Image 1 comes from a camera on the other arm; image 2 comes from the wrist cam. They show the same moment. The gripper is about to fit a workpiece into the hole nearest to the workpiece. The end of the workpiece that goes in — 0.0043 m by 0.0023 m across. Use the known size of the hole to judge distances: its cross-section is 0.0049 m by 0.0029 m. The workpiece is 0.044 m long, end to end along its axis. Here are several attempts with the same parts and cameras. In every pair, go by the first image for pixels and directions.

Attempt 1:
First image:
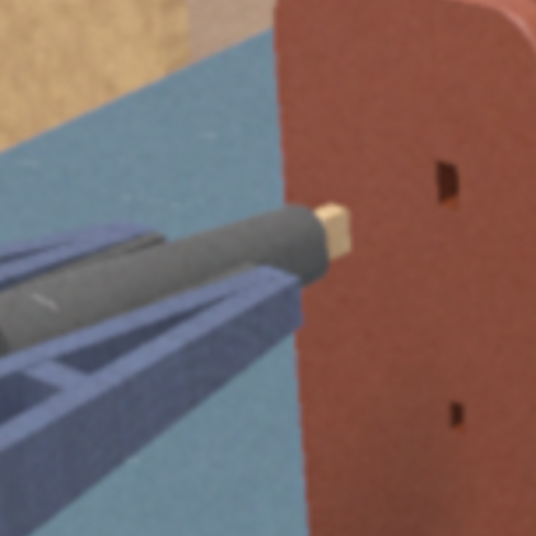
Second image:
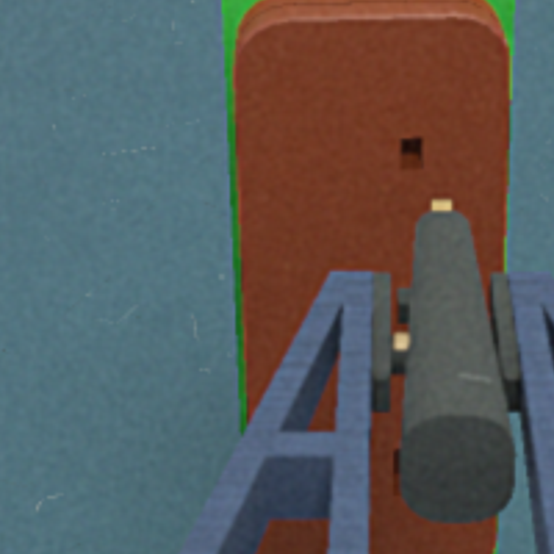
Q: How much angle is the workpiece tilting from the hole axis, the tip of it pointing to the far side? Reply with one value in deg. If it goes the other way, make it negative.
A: -3
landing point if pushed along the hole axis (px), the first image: [463, 170]
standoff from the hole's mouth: 19.0 mm

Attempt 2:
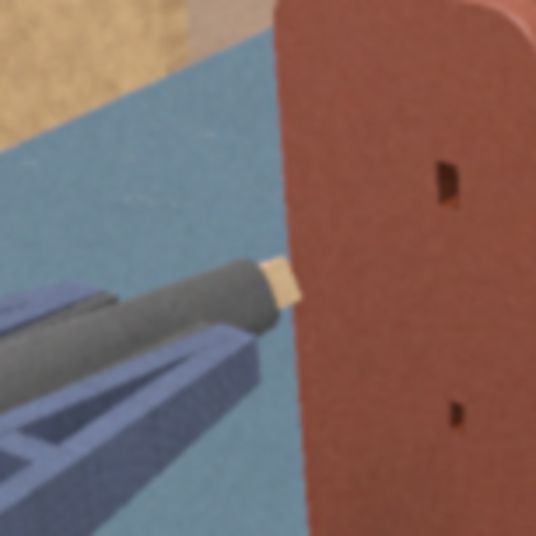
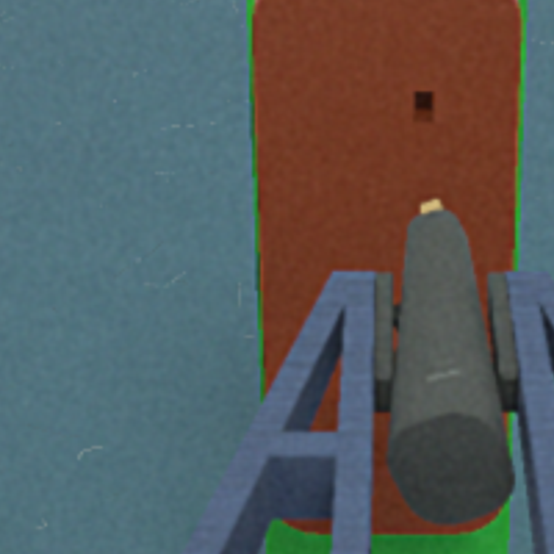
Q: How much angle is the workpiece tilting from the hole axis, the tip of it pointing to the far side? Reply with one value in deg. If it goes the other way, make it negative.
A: 0
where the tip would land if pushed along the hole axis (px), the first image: [455, 199]
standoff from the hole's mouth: 26.0 mm

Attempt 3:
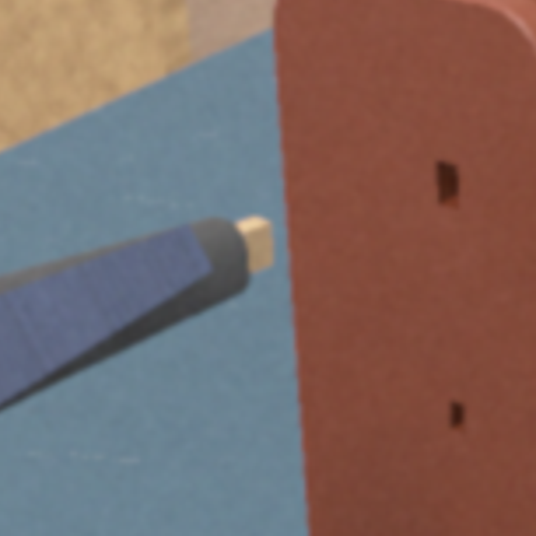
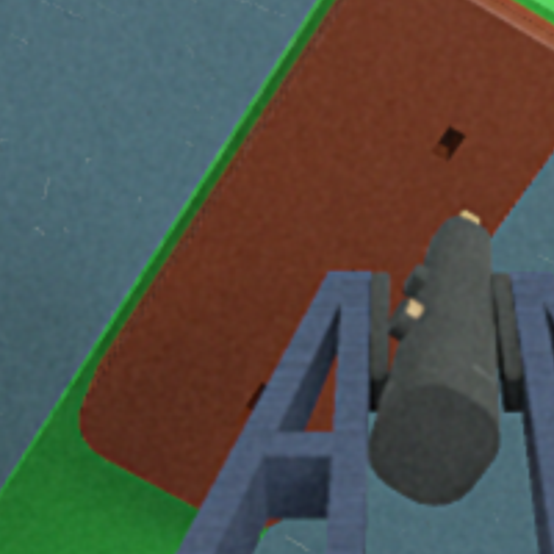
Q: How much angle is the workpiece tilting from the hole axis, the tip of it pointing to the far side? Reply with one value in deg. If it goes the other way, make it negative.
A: -4
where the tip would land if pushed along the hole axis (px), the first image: [447, 157]
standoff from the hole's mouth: 27.7 mm

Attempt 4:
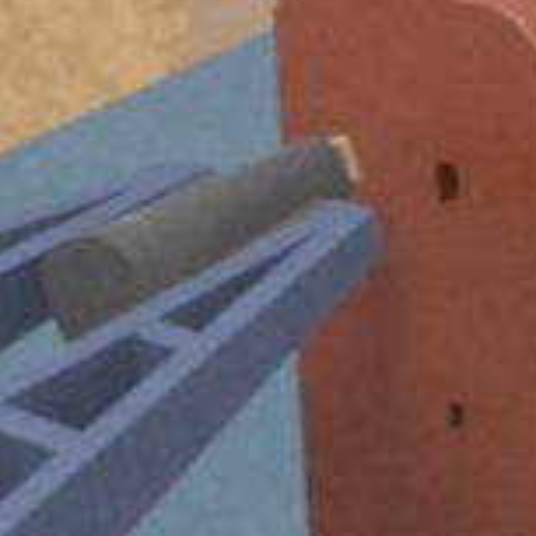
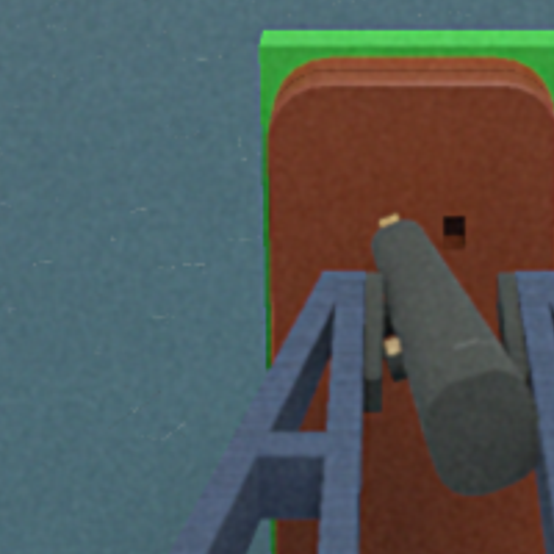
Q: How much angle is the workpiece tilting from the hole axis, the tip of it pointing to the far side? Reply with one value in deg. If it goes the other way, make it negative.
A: 10
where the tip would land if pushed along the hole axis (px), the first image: [387, 139]
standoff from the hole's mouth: 6.6 mm

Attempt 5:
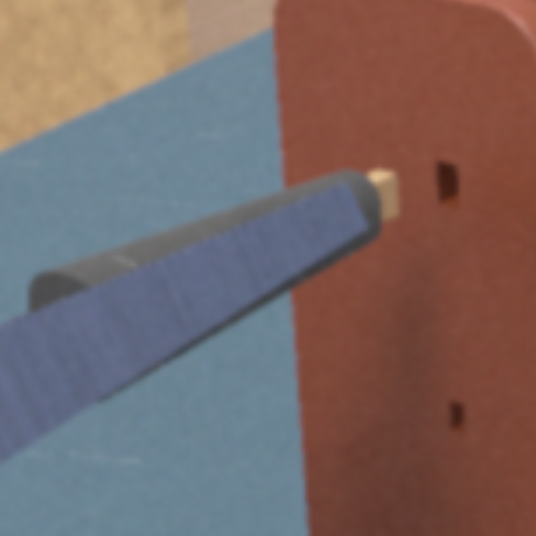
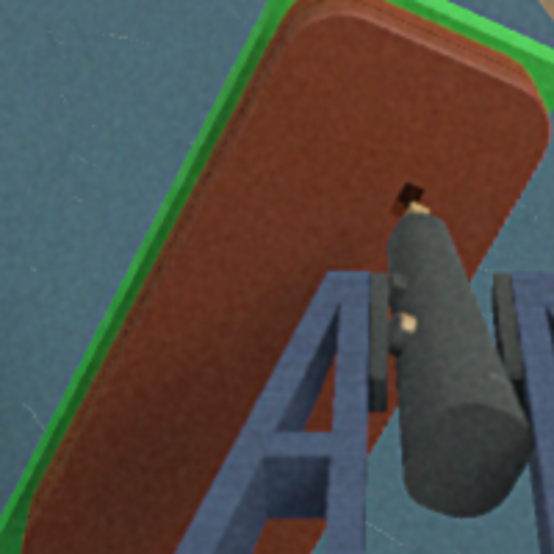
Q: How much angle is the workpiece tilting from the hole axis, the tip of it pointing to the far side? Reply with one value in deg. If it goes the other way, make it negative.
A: 0
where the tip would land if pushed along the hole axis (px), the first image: [438, 168]
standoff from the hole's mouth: 7.9 mm
